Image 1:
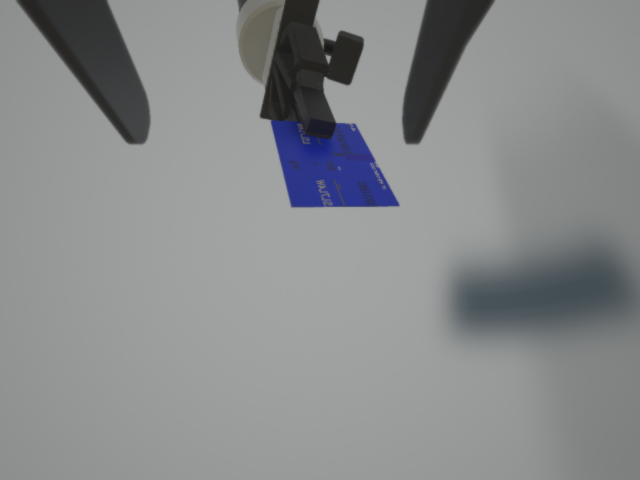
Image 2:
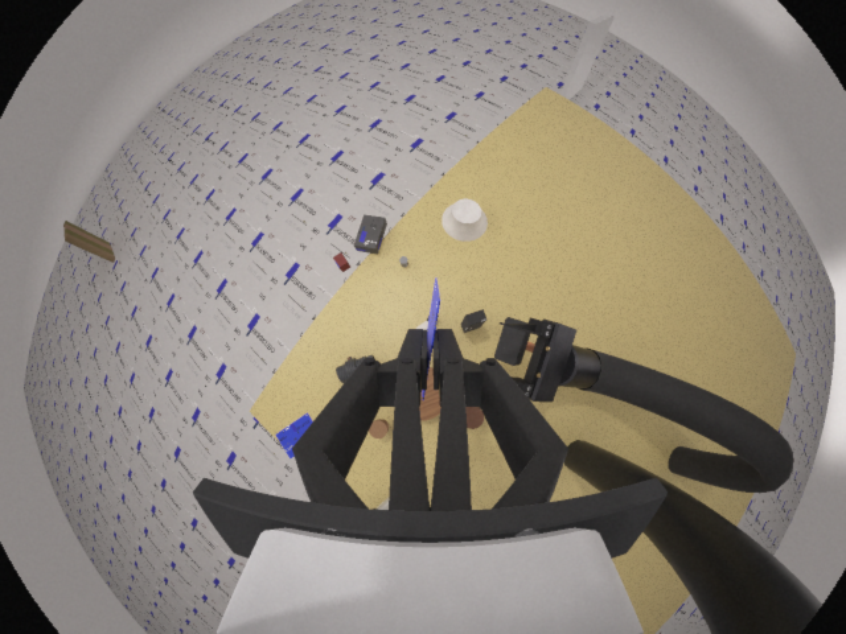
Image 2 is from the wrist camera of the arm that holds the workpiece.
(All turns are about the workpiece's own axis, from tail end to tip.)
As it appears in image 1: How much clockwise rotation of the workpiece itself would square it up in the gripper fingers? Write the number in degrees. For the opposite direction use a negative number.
9

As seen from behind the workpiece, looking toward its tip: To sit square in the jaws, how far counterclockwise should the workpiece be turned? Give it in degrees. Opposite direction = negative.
9

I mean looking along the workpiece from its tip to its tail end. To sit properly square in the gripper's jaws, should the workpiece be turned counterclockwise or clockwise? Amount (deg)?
clockwise, 9 degrees
